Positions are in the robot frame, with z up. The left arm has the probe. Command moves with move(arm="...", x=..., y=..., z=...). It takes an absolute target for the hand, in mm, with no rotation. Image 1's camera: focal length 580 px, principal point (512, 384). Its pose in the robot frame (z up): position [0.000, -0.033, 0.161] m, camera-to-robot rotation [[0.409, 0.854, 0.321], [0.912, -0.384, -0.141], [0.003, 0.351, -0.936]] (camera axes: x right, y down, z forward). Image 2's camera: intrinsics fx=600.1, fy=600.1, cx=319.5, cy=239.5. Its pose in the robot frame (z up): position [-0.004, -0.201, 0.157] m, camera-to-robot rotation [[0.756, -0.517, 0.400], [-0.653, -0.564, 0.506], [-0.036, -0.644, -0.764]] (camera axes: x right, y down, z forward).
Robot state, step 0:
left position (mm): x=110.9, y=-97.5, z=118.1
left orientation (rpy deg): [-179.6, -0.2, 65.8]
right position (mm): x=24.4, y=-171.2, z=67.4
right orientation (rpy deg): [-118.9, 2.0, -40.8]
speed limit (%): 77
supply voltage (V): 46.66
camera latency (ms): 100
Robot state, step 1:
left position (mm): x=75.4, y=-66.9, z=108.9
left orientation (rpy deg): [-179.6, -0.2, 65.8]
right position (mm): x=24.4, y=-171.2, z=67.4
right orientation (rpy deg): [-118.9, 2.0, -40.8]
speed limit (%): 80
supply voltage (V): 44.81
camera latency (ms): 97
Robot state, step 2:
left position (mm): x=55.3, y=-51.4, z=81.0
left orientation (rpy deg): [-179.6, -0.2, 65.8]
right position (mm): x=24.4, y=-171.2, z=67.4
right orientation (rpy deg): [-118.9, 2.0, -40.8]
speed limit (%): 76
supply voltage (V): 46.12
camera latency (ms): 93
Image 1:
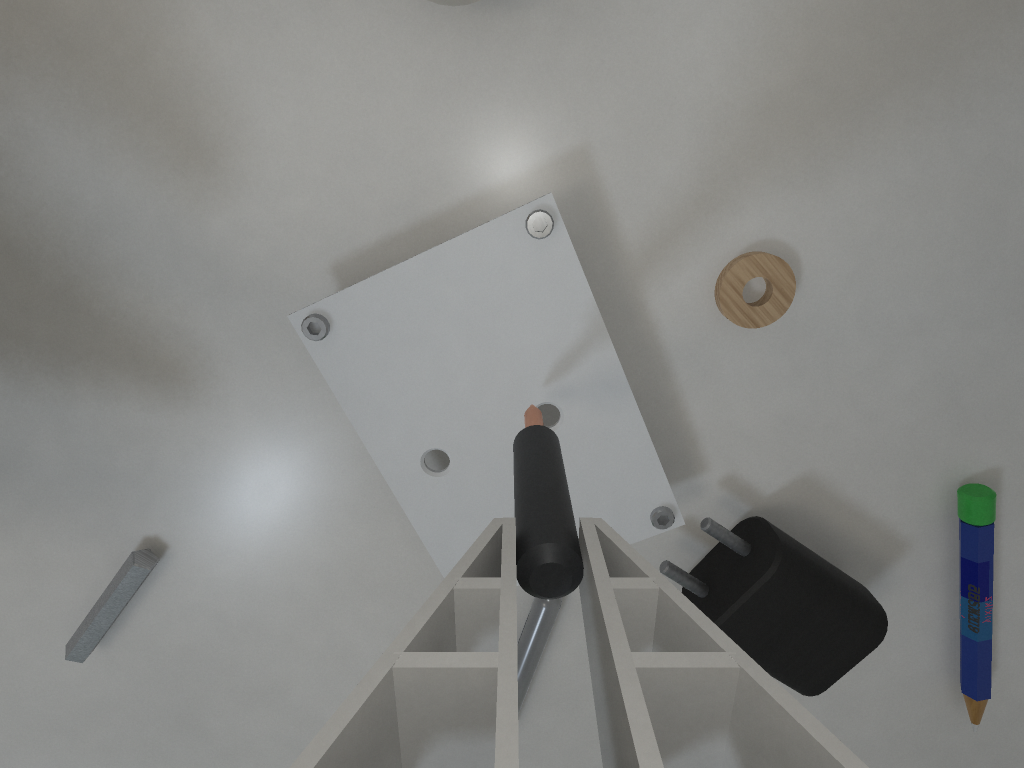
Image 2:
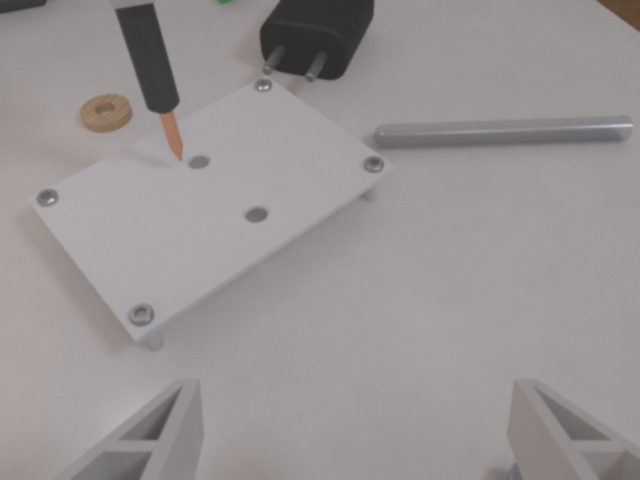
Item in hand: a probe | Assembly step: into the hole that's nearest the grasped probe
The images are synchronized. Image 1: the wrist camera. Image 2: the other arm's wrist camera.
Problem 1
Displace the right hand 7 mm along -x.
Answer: move(arm="right", x=17.4, y=-171.2, z=67.4)
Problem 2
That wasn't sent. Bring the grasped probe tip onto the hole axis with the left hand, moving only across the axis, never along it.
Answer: move(arm="left", x=62.4, y=-49.7, z=81.0)
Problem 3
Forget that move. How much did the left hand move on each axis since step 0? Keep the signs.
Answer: x=-55.6, y=46.1, z=-37.1
